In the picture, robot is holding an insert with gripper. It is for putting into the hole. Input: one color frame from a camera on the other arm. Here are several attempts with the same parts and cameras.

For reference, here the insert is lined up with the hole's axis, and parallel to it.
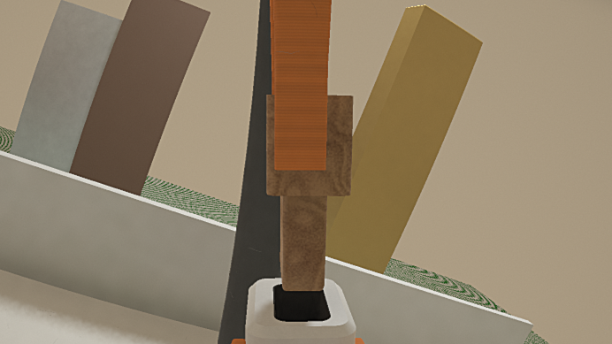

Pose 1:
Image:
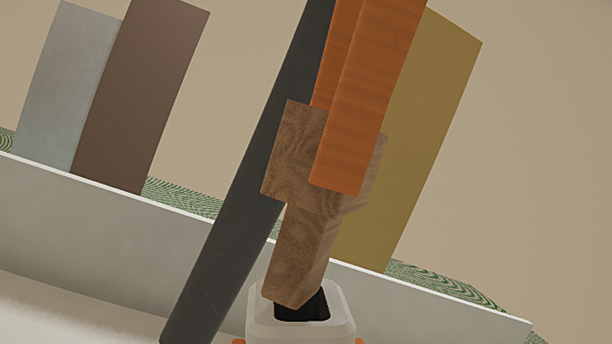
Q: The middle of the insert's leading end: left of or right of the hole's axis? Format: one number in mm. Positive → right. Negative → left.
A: -2.6
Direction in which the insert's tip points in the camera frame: [-0.28, 0.94, 0.21]

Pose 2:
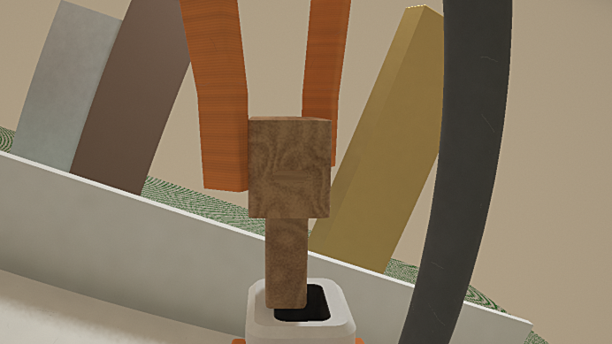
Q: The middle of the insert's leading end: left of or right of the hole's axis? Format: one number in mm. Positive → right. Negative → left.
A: -4.4
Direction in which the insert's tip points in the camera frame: [0.00, 0.97, 0.24]

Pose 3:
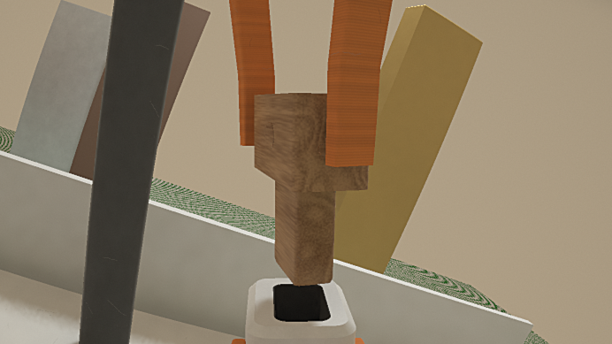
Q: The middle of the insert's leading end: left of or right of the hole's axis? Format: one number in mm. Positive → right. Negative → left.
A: 0.3
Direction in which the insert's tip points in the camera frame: [0.00, 0.97, 0.25]

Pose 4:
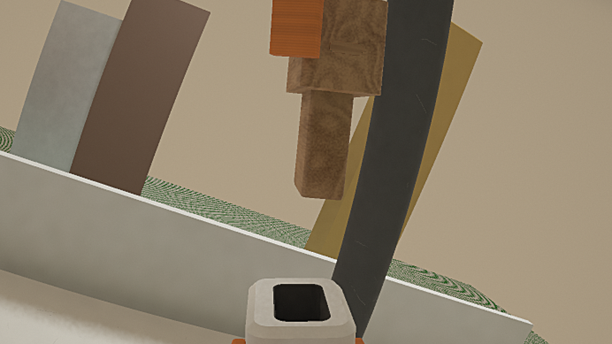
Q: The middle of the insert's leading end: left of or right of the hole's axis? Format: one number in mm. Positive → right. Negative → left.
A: 3.7
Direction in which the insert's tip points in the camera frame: [-0.09, 0.97, 0.23]

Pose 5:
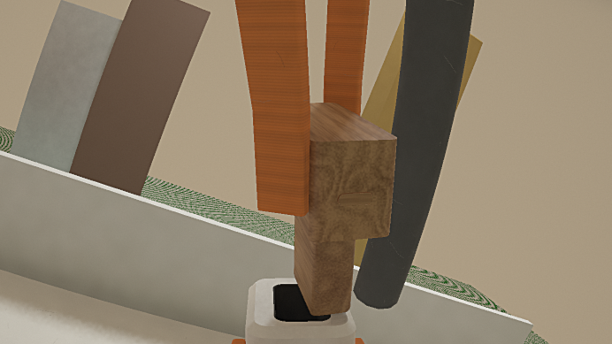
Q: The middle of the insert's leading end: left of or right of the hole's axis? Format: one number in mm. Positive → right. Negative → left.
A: 5.4
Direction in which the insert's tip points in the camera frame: [0.01, 0.92, 0.40]

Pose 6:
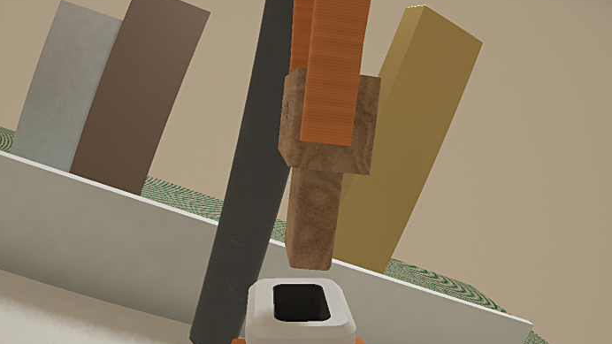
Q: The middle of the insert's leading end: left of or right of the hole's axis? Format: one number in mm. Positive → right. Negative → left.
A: 1.2
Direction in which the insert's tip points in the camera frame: [-0.10, 0.96, 0.25]
